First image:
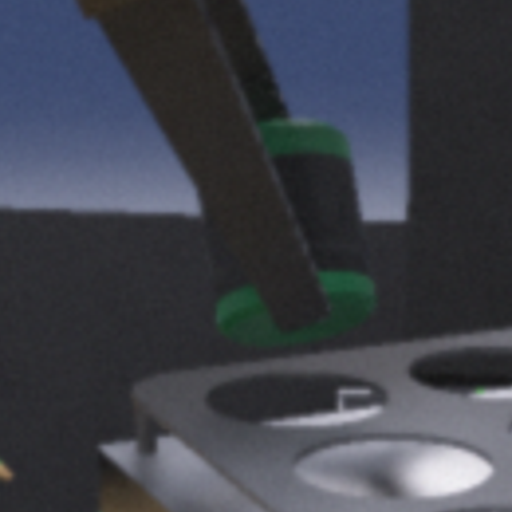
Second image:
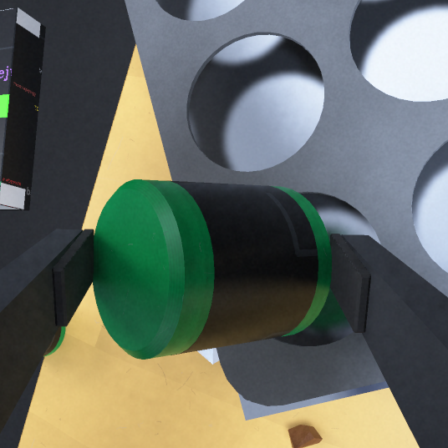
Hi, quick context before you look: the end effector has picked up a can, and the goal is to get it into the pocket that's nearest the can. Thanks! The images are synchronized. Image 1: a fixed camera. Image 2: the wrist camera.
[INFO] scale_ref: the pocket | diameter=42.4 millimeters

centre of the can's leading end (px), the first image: (299, 324)
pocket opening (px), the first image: (297, 397)
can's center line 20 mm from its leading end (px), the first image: (285, 240)
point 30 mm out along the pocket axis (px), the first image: (295, 270)
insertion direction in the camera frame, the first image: [0.01, 0.93, 0.38]
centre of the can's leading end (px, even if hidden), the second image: (280, 260)
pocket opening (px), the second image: (303, 268)
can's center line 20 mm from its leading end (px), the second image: (216, 264)
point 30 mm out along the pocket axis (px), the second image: (274, 260)
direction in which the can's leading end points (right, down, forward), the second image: [0.81, -0.01, 0.59]
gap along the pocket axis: 0.0168 m
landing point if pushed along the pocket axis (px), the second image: (296, 264)
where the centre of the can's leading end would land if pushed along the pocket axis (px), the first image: (299, 395)

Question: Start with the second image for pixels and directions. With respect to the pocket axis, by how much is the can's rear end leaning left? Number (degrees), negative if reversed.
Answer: 31

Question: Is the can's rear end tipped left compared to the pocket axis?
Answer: yes

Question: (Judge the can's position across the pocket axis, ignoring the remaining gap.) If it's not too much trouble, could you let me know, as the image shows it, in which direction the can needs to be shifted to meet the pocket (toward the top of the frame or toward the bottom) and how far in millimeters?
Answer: Toward the bottom of the frame, 0.9 mm

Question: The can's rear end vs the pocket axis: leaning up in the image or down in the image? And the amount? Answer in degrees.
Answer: down, 5°

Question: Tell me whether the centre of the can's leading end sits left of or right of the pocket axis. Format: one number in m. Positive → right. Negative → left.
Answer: -0.0020

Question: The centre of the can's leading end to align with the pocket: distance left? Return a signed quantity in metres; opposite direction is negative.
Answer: -0.0020
